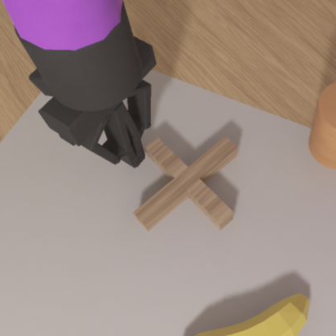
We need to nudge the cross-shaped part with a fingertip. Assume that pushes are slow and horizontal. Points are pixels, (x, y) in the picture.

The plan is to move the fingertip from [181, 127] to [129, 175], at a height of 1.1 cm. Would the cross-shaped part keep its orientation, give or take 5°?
No
